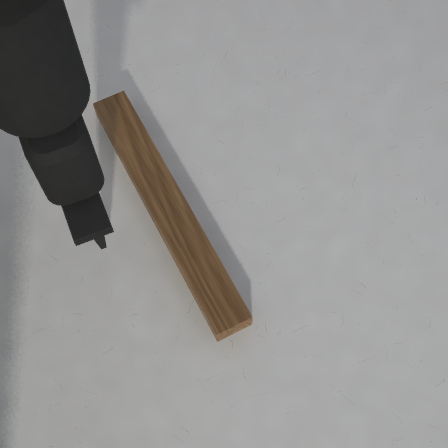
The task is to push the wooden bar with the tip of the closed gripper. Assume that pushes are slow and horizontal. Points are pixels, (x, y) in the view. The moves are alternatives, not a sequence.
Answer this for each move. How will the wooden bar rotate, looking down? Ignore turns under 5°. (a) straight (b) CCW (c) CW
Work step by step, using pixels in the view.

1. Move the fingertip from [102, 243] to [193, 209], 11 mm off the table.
Center of mass: [166, 206]
Looking along the push, its line passes 12 mm right of the center of mass.
Pushing on the right turns it counterclockwise.
Answer: b

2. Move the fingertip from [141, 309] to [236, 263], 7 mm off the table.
Center of mass: [166, 206]
Looking along the push, its line passes 64 mm right of the center of mass.
Pushing on the right turns it counterclockwise.
Answer: b

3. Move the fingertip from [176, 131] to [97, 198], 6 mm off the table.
Center of mass: [166, 206]
Looking along the push, its line passes 43 mm right of the center of mass.
Pushing on the right turns it counterclockwise.
Answer: b
